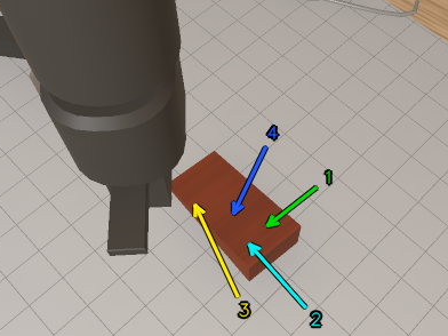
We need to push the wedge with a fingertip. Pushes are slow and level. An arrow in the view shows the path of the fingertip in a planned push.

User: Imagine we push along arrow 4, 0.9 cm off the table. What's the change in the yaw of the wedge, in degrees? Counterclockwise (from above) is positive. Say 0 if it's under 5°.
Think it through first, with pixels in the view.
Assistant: The push goes from (265, 147) to (233, 212).
In the view, it goes mostly down.
The center of mass is at (241, 220).
The push's line passes left of the center of mass.
Pushing down, left of the center of mass, turns it counterclockwise.
Answer: 35
